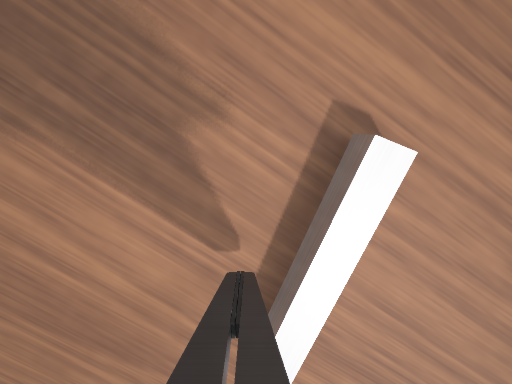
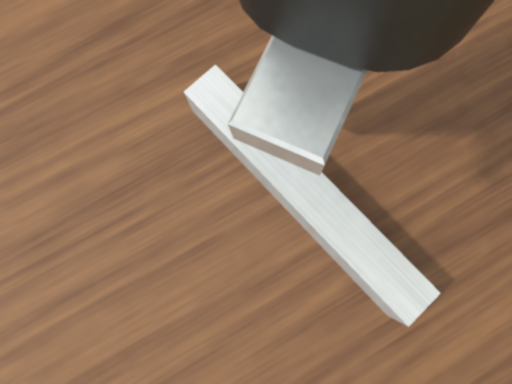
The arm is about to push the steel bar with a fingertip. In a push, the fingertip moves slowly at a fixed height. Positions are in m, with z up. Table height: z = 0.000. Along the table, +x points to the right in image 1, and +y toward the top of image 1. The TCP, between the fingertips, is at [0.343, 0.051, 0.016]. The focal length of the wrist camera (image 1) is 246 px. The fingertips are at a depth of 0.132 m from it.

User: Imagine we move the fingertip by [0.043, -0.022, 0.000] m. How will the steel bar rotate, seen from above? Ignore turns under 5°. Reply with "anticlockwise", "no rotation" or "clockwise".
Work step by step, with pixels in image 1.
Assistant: The push goes from [241, 276] to [319, 312].
In image 1, it goes mostly right.
The center of mass is at [317, 269]. Projected to the push's height, it's at [319, 273].
The push's line passes below the center of mass.
Pushing right, below the center of mass, turns it counterclockwise.
Answer: anticlockwise
